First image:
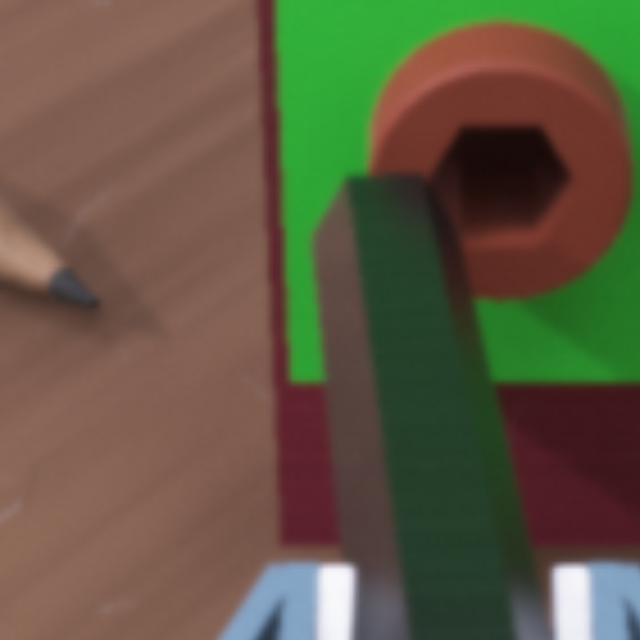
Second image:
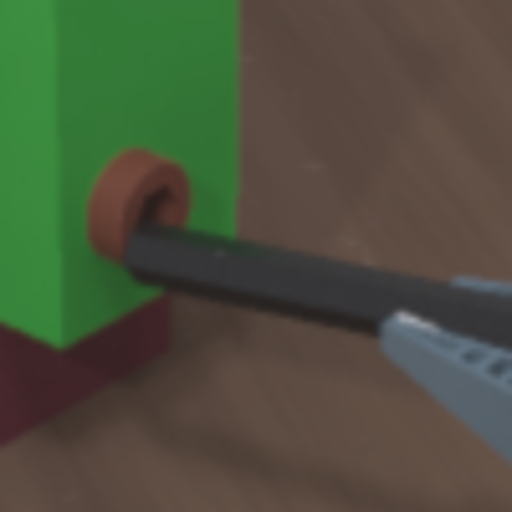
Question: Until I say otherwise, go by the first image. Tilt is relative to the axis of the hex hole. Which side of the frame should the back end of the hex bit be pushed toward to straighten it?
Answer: Left
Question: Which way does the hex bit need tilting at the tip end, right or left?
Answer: Right
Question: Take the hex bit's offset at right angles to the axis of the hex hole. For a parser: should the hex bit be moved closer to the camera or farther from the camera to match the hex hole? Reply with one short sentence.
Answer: It should be moved closer to the camera.
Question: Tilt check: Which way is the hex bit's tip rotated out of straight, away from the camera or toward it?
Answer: The tip is rotated 7° away from the camera.
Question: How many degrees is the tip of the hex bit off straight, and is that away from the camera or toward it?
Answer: 7°, away from the camera
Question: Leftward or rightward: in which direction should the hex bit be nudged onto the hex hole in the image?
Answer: Rightward
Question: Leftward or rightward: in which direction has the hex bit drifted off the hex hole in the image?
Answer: Leftward
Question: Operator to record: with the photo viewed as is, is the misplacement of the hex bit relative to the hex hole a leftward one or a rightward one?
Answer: Leftward
